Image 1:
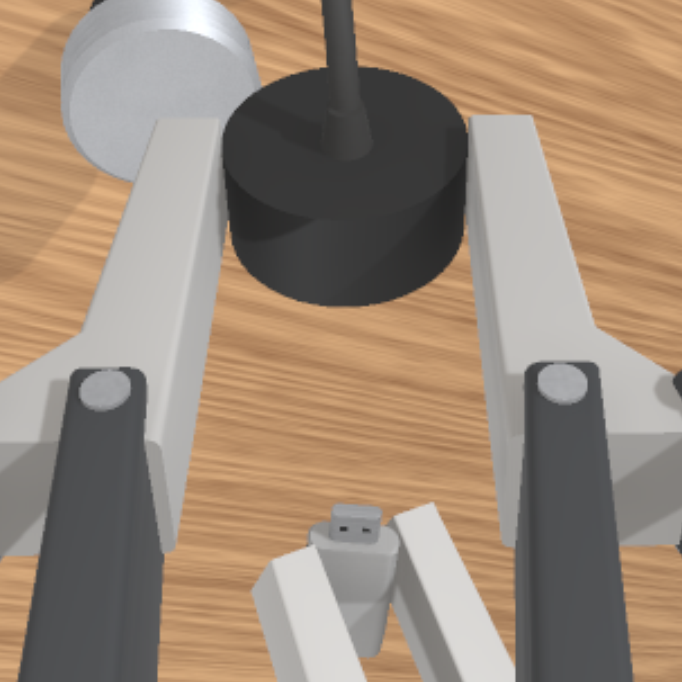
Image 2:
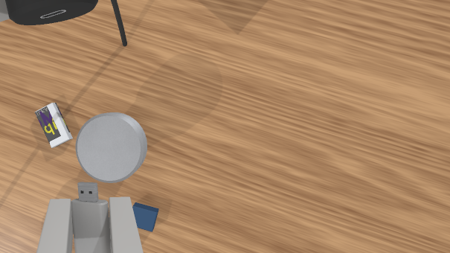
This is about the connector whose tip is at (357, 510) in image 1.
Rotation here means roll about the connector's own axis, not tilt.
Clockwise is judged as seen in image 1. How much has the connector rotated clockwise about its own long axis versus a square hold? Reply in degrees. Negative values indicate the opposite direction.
29
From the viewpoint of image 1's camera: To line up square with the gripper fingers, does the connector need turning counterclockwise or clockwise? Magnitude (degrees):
29 degrees counterclockwise
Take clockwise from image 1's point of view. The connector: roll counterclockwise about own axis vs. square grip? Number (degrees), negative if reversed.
-29
